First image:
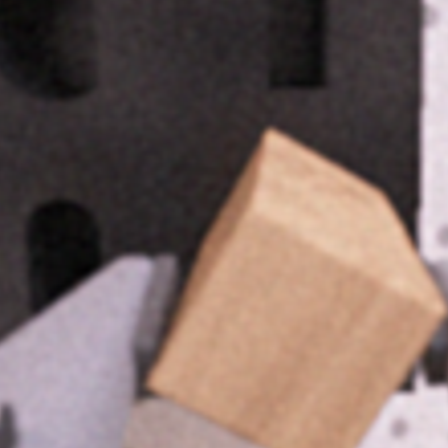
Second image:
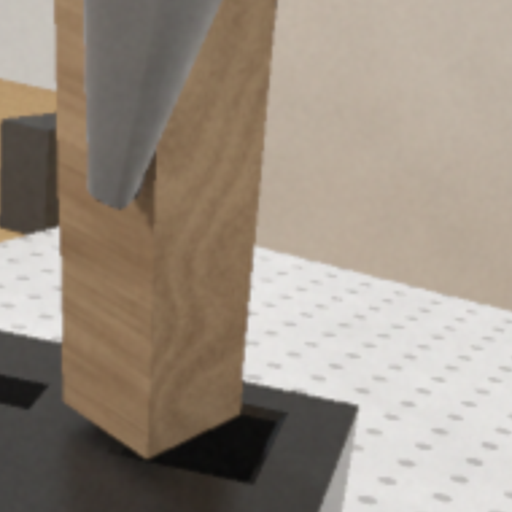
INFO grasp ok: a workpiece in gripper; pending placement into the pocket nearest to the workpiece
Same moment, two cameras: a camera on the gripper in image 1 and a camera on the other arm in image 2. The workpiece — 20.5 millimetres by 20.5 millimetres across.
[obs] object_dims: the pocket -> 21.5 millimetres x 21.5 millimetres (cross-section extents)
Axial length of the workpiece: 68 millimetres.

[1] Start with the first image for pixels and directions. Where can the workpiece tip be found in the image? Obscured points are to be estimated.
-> (293, 217)

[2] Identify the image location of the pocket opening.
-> (298, 264)

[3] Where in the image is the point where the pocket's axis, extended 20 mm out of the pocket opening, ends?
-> (306, 295)

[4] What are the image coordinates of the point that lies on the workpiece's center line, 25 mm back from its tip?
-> (294, 251)

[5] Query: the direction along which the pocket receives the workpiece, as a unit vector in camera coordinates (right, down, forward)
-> [-0.05, -0.21, 0.98]

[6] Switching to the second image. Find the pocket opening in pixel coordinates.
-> (201, 432)

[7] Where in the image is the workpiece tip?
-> (152, 410)

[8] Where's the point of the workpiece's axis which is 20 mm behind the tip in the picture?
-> (155, 301)

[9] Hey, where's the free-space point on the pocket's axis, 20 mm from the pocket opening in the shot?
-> (209, 321)

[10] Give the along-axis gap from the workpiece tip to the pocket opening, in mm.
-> 2.6

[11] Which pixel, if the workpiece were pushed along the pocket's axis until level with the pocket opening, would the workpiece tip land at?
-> (151, 424)

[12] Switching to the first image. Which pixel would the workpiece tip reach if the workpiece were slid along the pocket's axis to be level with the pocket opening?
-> (292, 214)

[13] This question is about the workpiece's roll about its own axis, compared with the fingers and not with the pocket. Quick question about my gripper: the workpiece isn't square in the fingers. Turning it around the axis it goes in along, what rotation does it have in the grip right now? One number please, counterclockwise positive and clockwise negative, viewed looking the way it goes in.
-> -30°

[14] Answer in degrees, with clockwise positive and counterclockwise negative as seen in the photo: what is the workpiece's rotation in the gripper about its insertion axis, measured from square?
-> +30°

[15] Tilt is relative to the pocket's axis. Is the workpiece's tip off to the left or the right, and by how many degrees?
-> The right, 3°

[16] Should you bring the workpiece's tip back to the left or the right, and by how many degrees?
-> The left, 3°

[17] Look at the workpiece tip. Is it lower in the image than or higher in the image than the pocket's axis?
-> Higher

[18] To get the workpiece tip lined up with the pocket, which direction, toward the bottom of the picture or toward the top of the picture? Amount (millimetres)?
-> 8.4 mm down

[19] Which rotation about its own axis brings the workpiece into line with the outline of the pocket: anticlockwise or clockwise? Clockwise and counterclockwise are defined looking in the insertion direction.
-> Anticlockwise

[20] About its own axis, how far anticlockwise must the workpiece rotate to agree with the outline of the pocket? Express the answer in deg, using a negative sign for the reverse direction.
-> 30
